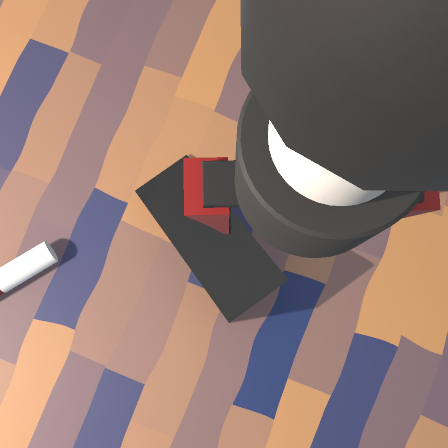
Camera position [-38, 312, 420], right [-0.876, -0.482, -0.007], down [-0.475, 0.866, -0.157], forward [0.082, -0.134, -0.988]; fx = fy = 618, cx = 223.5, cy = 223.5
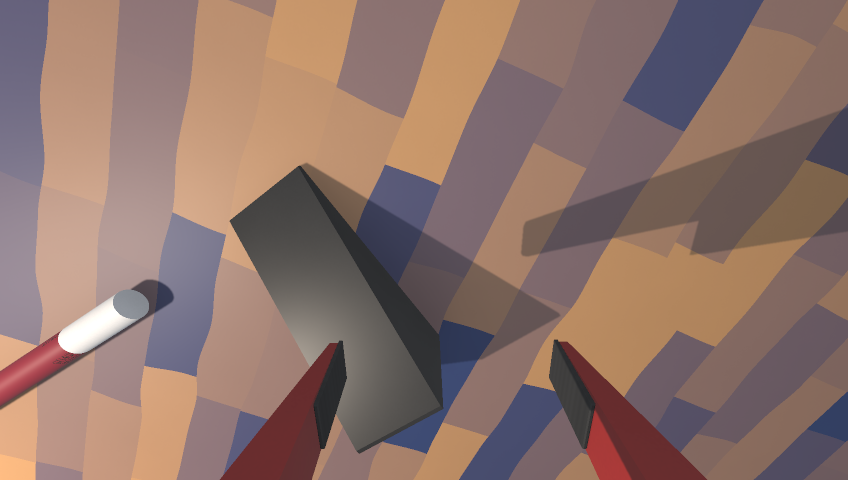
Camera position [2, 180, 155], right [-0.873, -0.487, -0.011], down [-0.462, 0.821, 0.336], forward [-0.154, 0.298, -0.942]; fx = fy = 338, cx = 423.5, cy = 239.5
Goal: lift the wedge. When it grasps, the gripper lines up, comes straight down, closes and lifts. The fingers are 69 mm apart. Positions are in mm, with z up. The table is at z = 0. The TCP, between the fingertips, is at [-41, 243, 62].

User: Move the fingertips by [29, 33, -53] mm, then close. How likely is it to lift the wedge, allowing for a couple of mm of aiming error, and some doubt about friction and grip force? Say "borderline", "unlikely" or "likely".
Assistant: borderline

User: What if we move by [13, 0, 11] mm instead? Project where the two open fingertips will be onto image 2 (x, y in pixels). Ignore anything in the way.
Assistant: [296, 366] and [527, 365]

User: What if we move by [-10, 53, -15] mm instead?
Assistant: [323, 434] and [484, 434]

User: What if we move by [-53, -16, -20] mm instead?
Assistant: [492, 351] and [665, 350]

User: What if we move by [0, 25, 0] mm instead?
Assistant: [315, 409] and [508, 409]
